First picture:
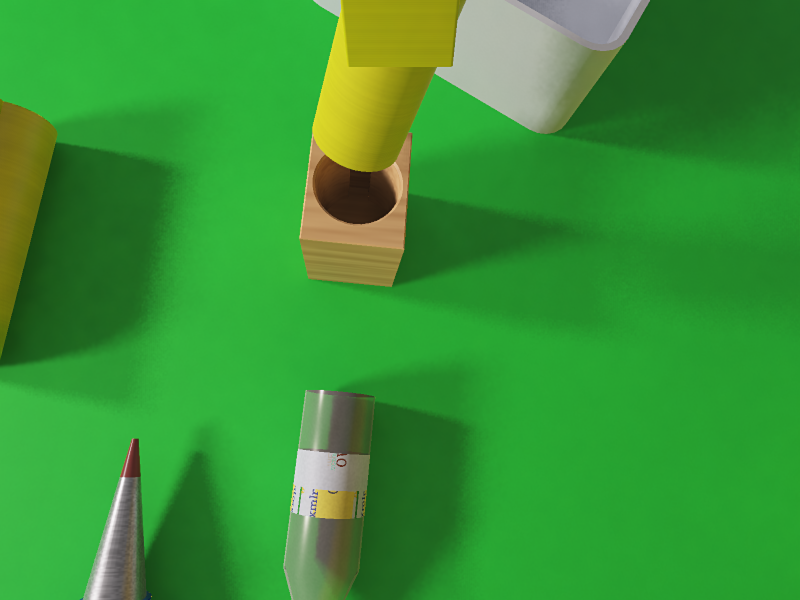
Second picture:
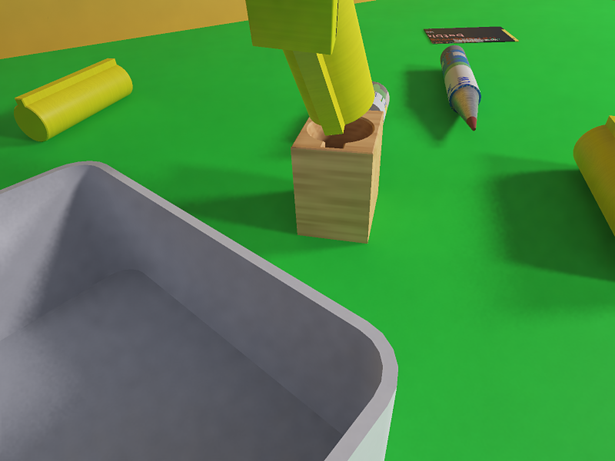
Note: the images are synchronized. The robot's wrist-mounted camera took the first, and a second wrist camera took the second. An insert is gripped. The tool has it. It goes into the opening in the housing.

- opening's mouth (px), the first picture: (358, 183)
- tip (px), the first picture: (356, 139)
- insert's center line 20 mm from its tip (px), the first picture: (377, 77)
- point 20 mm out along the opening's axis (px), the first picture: (360, 147)
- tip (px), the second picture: (341, 104)
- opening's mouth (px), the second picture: (340, 127)
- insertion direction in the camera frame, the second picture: [0.05, 0.78, 0.62]
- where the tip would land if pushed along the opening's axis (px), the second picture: (340, 135)
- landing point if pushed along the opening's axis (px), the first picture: (355, 161)
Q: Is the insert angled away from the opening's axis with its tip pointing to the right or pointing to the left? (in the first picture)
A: left
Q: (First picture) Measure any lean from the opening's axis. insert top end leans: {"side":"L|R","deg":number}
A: {"side":"R","deg":12}
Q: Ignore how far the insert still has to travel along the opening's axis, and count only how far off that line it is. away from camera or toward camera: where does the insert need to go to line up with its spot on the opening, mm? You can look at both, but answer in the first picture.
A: toward camera, 7 mm
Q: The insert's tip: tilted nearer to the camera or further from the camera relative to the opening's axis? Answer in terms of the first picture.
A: nearer
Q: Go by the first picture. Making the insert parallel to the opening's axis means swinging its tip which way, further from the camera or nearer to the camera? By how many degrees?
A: further, 18 deg
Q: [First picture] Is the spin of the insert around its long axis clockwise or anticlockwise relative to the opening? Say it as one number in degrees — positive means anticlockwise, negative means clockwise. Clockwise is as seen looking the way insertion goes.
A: 0
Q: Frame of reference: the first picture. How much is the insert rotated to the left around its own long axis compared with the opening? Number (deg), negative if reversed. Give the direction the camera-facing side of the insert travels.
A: 0
